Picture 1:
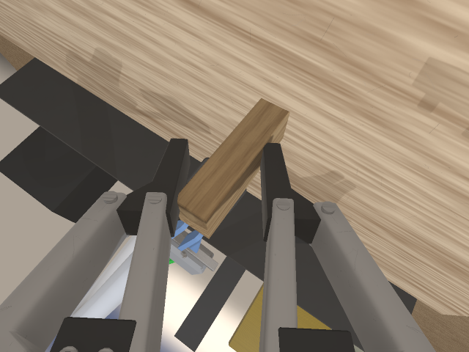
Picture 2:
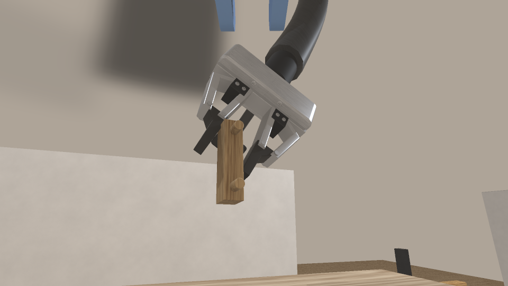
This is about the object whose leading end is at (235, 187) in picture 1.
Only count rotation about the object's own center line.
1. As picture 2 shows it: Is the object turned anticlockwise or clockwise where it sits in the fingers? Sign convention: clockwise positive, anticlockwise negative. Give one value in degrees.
-31
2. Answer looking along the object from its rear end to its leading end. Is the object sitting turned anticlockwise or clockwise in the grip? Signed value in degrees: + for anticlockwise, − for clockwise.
-31
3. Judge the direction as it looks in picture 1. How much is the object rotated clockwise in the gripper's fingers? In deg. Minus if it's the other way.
+31
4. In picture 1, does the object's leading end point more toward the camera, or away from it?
away
